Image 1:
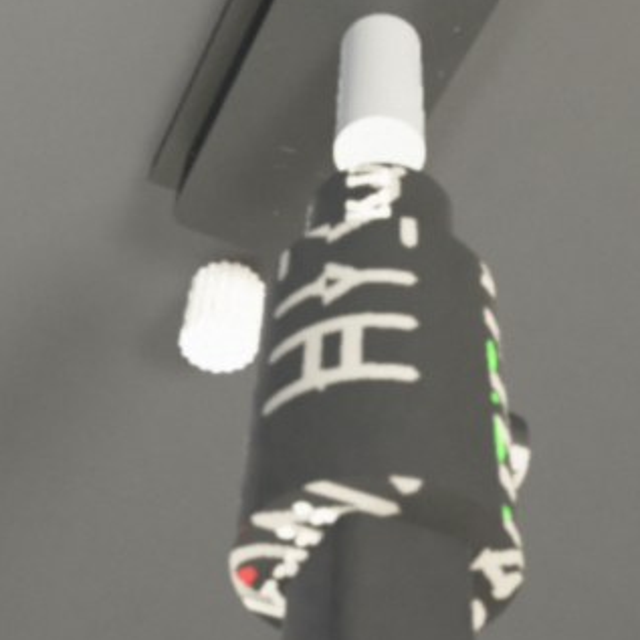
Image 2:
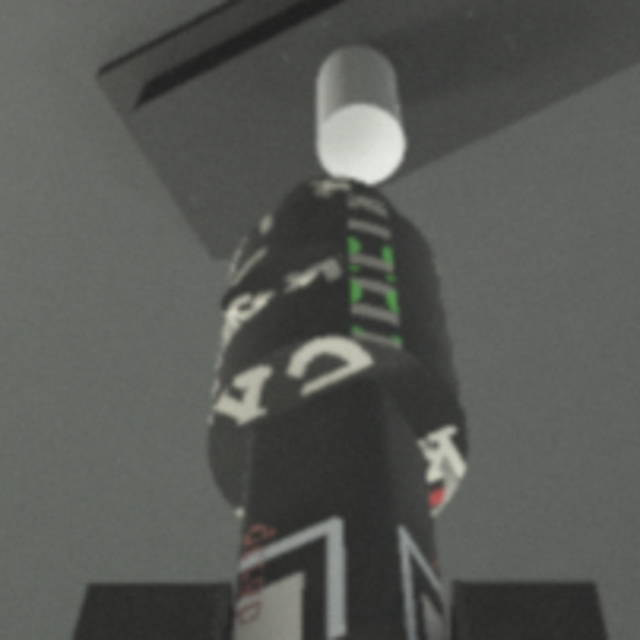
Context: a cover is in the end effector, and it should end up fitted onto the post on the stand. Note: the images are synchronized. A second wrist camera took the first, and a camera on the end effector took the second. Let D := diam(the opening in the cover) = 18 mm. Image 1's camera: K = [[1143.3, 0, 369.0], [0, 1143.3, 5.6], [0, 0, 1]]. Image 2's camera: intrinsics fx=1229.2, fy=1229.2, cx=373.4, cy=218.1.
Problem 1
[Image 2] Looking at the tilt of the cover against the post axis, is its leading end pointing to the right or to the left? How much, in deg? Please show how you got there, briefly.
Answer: Leading end at (334, 236)
50 mm back along its center line: (337, 398)
If it were straight, that would be at (336, 398)
The difference has a component of 1.0 px to the right
At about 7.22 px/mm, that's 1.0 / 7.22 = 0.1 mm
Its back end leans asin(0.1 / 50) = 0° that way
So: 0°
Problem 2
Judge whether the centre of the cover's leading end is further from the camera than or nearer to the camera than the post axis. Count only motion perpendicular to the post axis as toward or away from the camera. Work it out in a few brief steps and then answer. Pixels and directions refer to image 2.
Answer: Image 2: leading end at (334, 236), post at (360, 145)
Image 1: leading end at (381, 217), post at (379, 153)
Let g be the gap along the axis, d the offset away from image 2's camera, and s the offset to the right in image 2
s ≈ -5.4 mm
In image 2 it looks 15.7 mm out along the axis: 0.38 g + 0.92 d + 0.03 s = 15.7
In image 1 it looks 10.4 mm out along the axis: 0.62 g - 0.61 d + 0.5 s = 10.4
Solving: g = 27.1 mm, d = 6.1 mm
So: further
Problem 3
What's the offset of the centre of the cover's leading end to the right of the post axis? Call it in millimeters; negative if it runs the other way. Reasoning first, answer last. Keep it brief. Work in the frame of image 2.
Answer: Leading end at (334, 236), post at (360, 145)
Gap along the axis ≈ 27.1 mm
Pushed straight on, it lands at (333, 174)
Its miss has a component of 27.8 px to the left
Scale that way ≈ 5.16 px/mm
Offset = 27.8 / 5.16 = 5.4 mm
So: -5.4
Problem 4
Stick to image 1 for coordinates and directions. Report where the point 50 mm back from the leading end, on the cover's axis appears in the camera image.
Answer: (377, 485)
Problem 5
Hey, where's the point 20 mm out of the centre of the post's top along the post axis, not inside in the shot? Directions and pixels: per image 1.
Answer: (378, 225)
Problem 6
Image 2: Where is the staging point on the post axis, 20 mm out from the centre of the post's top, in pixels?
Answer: (363, 188)
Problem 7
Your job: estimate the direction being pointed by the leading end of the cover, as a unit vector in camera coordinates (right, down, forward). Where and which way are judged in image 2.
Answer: [-0.04, -0.44, 0.90]
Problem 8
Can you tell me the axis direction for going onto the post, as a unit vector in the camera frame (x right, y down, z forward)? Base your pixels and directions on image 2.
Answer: [-0.03, -0.44, 0.90]
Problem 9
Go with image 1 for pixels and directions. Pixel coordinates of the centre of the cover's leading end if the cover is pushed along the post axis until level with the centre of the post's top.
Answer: (382, 118)
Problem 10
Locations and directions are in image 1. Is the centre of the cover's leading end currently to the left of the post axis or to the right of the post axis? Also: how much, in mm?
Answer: right, 0.4 mm
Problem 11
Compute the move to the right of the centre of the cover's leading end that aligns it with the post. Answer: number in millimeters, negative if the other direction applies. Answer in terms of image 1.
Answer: -0.4
